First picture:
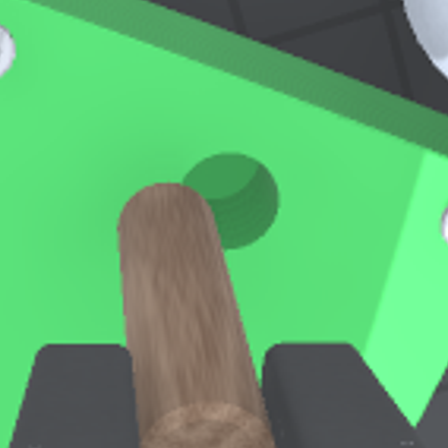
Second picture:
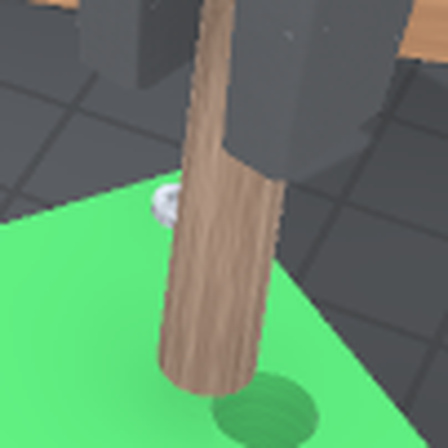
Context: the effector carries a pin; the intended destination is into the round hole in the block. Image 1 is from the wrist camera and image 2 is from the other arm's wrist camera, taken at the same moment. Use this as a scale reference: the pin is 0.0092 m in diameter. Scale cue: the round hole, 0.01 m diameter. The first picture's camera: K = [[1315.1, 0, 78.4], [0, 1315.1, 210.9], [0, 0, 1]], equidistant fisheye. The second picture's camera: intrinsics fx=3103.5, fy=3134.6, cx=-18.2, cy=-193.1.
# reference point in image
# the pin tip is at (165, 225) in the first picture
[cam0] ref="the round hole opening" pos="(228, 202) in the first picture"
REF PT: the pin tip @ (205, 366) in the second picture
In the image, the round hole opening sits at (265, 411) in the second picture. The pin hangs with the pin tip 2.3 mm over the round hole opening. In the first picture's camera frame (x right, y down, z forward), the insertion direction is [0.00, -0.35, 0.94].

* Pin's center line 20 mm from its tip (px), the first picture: (180, 313)
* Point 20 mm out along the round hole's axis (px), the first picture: (253, 284)
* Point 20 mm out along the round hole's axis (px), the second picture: (291, 248)
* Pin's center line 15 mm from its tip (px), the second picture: (223, 245)
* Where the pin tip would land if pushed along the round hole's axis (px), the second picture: (203, 384)
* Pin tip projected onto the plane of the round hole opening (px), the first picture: (164, 217)
